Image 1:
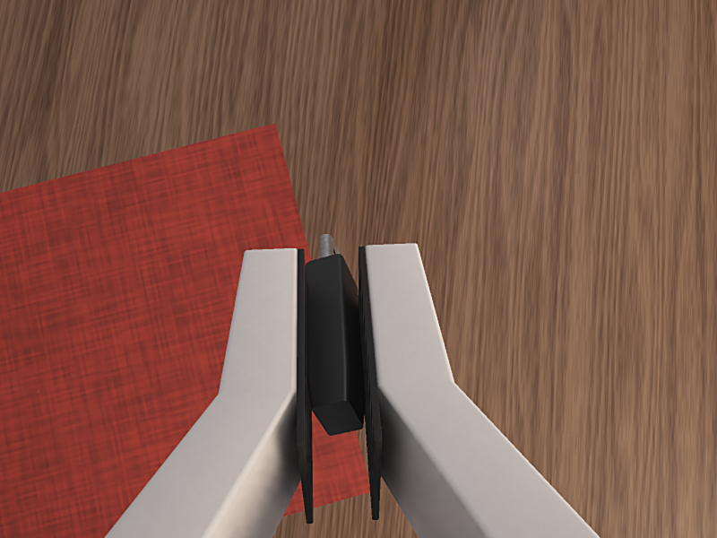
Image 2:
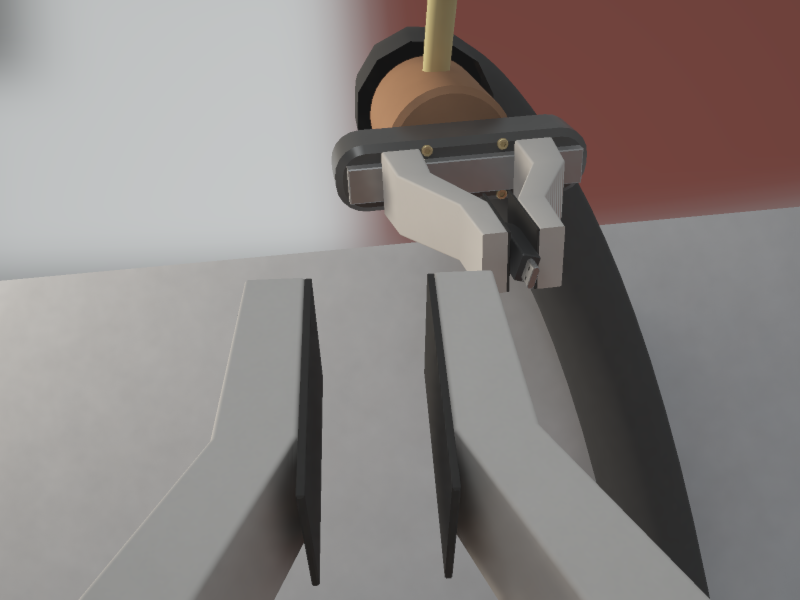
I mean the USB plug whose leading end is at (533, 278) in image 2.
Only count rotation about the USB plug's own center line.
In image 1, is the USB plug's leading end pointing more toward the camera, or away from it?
away
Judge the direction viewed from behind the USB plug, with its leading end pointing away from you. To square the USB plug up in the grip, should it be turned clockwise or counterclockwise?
clockwise
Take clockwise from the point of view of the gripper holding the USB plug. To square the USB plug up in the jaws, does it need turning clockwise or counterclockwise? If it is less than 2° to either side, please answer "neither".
clockwise
